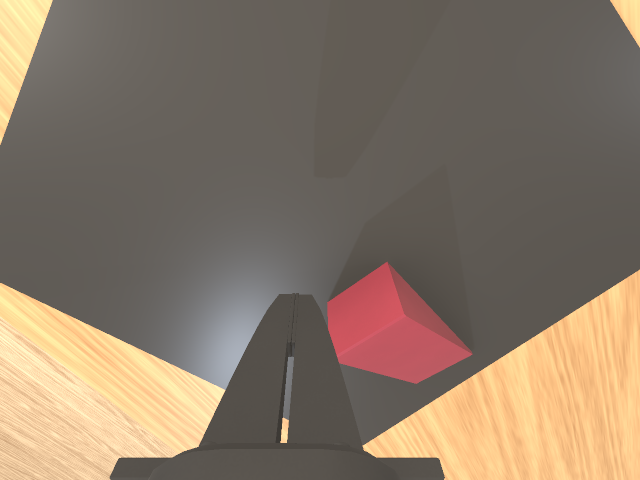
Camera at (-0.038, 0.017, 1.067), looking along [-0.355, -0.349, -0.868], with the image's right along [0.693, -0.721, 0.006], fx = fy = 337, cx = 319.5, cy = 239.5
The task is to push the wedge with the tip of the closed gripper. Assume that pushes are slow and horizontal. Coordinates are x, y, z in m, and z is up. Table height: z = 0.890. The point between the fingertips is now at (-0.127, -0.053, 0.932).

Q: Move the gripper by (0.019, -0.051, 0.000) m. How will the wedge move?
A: It slides, and turns clockwise by about 15° (seen from above).

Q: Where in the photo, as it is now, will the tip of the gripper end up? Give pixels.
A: (388, 330)
